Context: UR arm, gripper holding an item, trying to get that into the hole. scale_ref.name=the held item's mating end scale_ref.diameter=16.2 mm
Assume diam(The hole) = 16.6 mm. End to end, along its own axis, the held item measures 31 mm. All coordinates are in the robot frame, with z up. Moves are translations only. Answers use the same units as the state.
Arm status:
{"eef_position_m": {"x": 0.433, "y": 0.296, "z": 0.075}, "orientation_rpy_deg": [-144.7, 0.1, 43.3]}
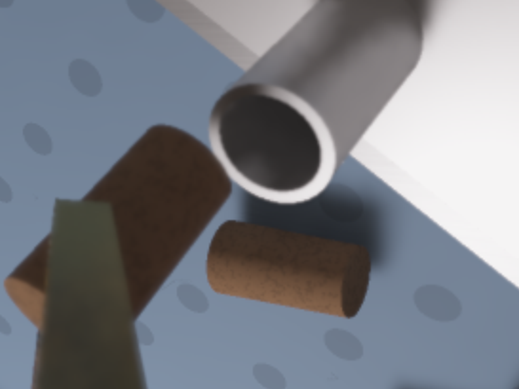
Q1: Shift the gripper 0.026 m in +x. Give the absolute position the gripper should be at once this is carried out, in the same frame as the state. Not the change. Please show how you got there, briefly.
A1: Now at {"x": 0.433, "y": 0.296, "z": 0.075}
Move by {"x": 0.026, "y": 0.000, "z": 0.000}
x: 0.433 + 0.026 = 0.459
y: 0.296 + 0.000 = 0.296
z: 0.075 + 0.000 = 0.075
Answer: {"x": 0.459, "y": 0.296, "z": 0.075}

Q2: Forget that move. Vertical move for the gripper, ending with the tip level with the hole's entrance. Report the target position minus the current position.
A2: {"x": 0.000, "y": 0.000, "z": -0.009}
